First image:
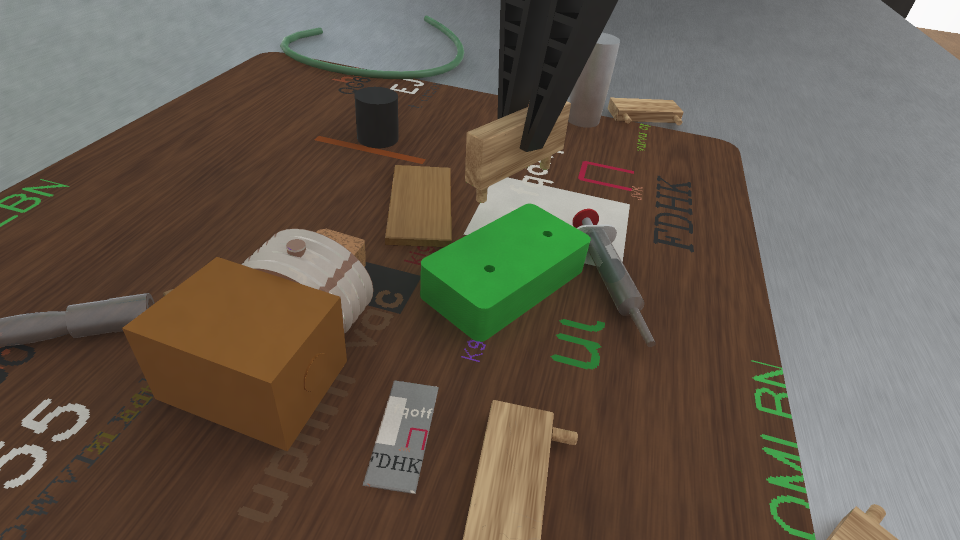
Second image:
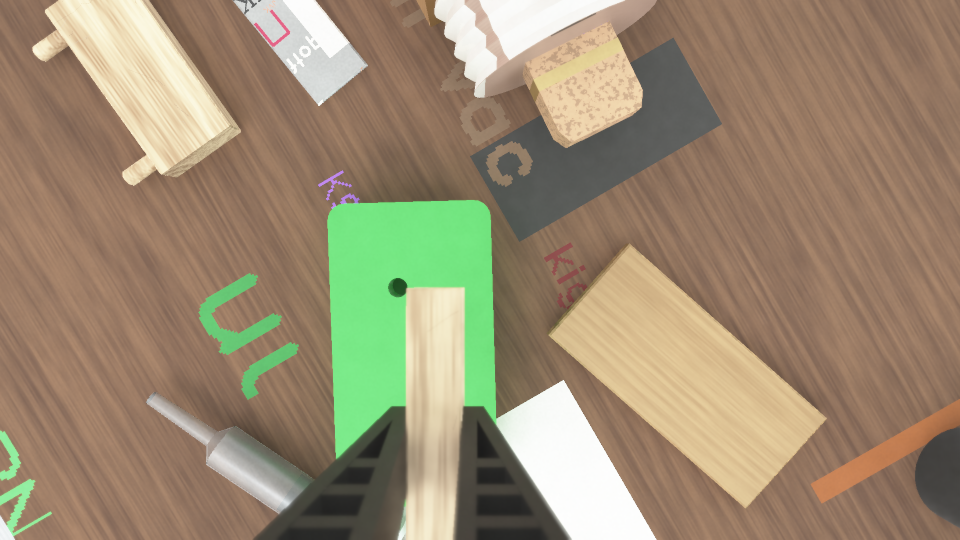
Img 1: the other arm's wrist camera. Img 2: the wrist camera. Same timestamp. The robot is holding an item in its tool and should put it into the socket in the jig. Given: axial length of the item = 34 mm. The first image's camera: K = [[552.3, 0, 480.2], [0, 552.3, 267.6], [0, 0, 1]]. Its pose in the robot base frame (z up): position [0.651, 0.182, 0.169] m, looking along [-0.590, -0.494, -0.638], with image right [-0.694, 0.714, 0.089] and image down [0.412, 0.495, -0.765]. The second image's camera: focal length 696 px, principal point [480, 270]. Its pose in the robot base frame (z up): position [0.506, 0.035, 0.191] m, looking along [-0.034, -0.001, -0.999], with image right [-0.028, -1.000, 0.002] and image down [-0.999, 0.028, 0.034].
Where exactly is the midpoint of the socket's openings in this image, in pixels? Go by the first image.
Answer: [520, 250]
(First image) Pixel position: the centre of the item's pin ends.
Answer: [514, 183]
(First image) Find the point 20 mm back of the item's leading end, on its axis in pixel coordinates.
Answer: [518, 146]
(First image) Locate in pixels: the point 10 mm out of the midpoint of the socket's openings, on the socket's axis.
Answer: [522, 234]
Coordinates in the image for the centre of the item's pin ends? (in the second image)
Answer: [443, 410]
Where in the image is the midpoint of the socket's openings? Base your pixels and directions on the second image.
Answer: [400, 368]
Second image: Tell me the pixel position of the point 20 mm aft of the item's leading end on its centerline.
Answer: [438, 428]
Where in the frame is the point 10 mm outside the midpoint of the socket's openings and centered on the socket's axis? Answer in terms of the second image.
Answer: [396, 375]
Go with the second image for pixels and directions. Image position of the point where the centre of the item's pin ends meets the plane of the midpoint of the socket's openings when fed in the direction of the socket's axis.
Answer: [449, 384]
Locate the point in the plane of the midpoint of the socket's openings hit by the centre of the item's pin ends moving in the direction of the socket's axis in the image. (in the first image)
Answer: [506, 234]
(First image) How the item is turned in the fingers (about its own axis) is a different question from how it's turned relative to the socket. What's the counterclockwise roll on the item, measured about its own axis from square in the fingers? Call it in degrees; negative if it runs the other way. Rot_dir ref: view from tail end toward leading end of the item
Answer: 0.0
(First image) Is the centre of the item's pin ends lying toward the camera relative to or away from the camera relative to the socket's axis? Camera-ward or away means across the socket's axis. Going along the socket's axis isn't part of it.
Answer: away
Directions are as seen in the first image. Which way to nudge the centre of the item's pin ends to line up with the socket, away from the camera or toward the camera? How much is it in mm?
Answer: 11.4 mm toward
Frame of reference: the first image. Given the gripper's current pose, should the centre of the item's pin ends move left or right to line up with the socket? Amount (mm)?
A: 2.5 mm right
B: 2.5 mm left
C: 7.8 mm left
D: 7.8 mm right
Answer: D
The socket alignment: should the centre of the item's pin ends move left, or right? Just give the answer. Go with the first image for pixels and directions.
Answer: right
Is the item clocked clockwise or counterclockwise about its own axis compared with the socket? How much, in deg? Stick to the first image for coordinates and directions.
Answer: 1.6 deg clockwise
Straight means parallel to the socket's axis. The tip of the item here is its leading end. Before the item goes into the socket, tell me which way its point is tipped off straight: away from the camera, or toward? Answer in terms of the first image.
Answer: Away
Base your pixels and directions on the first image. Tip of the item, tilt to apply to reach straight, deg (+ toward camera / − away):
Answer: 2.5°
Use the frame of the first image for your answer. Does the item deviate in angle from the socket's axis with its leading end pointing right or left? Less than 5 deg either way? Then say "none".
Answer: none
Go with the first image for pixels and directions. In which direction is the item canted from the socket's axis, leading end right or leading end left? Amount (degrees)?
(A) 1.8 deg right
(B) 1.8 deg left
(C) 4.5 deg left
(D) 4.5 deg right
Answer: A
